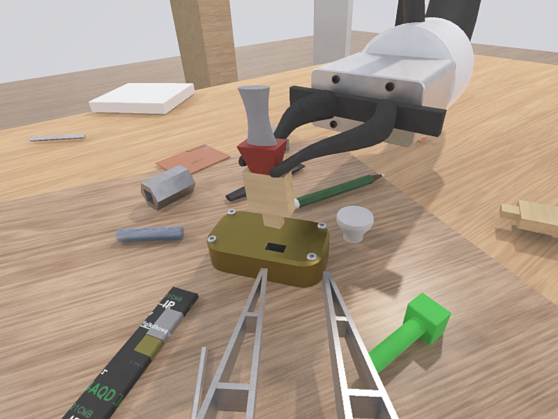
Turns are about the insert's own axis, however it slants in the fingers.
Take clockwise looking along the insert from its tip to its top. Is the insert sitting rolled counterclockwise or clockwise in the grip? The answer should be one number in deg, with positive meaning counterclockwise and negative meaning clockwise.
-11
